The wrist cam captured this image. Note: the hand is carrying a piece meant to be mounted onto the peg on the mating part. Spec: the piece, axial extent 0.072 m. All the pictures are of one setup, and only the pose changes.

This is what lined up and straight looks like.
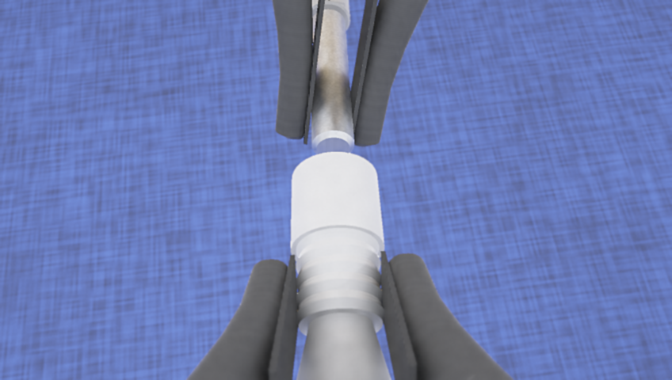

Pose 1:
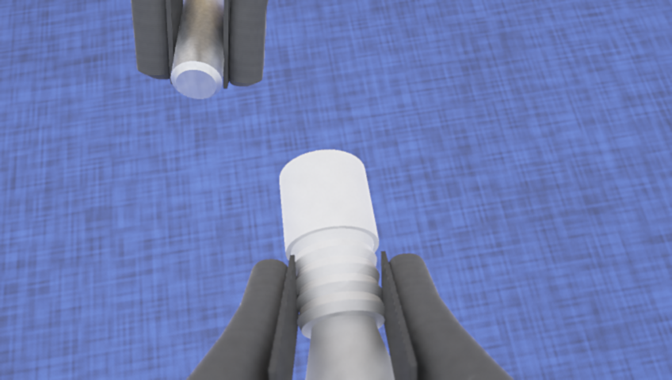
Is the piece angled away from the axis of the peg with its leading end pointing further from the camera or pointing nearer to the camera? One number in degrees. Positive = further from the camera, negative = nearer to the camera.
-2
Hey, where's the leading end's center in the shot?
[322, 175]
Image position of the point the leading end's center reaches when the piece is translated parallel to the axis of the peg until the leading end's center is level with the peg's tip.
[320, 143]
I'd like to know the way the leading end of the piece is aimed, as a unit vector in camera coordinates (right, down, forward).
[-0.13, -0.82, 0.55]
